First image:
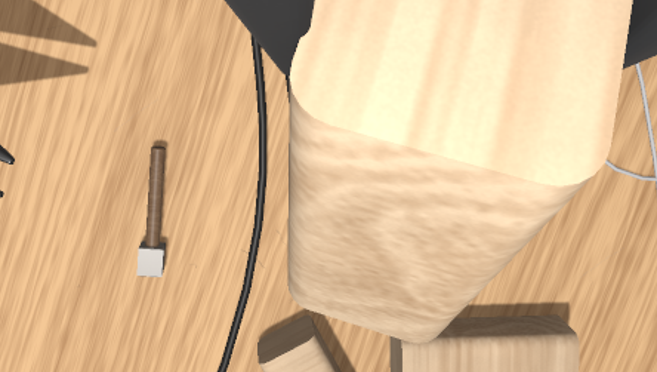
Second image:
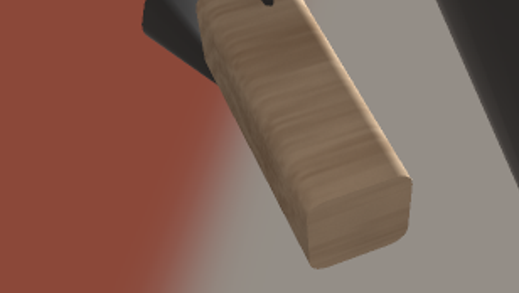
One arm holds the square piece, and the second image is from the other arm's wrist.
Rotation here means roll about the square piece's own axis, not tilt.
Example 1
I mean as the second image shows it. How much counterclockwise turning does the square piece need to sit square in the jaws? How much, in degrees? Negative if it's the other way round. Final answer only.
-18
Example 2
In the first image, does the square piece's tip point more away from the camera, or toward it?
away
